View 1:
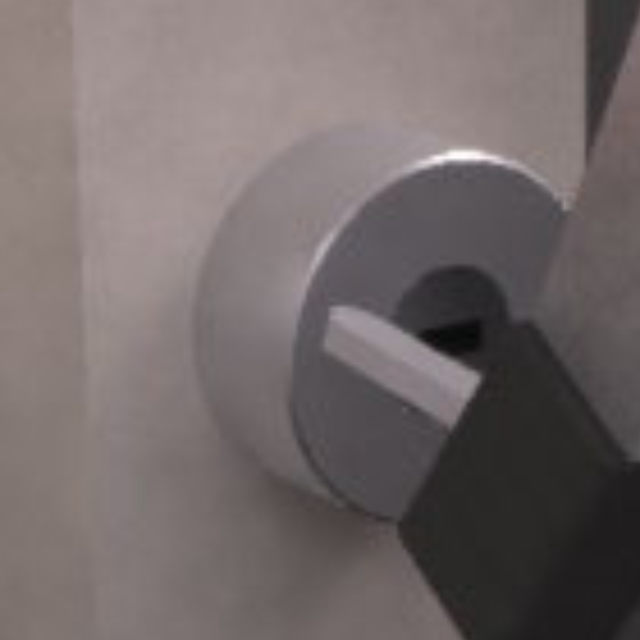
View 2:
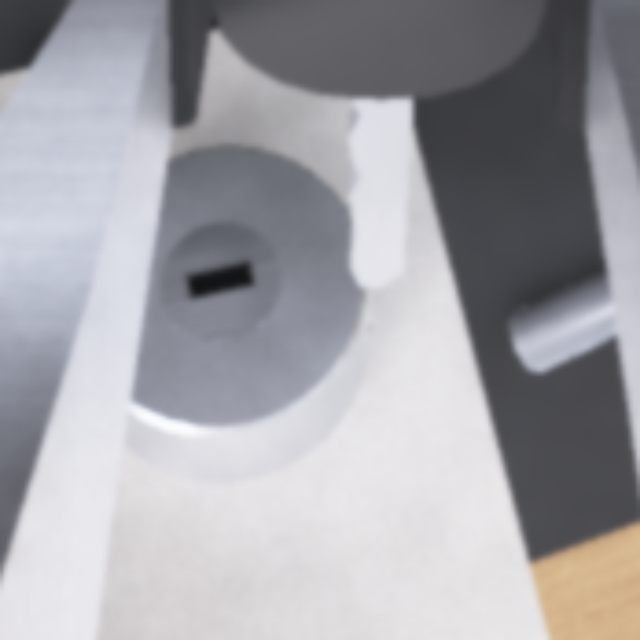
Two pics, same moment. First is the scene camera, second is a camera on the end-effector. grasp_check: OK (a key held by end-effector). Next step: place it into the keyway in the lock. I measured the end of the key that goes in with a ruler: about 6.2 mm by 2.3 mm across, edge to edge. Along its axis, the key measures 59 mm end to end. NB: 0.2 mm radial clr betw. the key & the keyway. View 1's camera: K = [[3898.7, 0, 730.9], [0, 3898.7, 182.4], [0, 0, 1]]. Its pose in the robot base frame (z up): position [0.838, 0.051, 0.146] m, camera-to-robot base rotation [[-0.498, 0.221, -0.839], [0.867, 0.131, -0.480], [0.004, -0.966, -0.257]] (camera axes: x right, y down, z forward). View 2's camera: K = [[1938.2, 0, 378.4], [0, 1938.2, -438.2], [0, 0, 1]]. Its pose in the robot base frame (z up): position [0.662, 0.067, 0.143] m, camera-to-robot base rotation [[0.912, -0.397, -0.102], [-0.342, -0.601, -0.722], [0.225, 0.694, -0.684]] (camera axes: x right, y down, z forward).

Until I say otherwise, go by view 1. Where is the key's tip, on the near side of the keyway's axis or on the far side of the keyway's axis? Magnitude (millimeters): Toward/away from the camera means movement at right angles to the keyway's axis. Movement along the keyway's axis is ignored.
15.2 mm to the near side
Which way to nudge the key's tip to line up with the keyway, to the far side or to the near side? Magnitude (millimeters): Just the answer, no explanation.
15.2 mm to the far side
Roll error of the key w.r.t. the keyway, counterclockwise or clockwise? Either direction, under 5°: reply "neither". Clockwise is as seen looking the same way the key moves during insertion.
clockwise
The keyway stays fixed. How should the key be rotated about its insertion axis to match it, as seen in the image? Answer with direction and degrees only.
counterclockwise 13 degrees
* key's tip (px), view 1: [339, 322]
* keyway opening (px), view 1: [447, 341]
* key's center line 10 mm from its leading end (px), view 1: [413, 366]
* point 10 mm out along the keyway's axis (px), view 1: [525, 371]
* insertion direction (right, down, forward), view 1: [-0.64, -0.20, 0.74]
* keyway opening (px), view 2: [220, 280]
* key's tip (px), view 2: [370, 276]
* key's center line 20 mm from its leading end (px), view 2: [373, 159]
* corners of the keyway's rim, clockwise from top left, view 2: [185, 275], [250, 260], [255, 285], [190, 300]
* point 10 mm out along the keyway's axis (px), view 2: [213, 235]
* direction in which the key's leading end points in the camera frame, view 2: [-0.02, 0.77, 0.64]
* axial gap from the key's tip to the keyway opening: 6.1 mm
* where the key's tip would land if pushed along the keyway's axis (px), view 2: [371, 303]
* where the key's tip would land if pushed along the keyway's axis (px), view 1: [292, 303]
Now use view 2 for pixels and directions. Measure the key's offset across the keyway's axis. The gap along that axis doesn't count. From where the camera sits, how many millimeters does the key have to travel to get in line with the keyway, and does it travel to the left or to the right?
14.7 mm, to the left
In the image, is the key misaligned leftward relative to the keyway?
No
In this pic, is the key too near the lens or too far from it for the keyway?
Too near
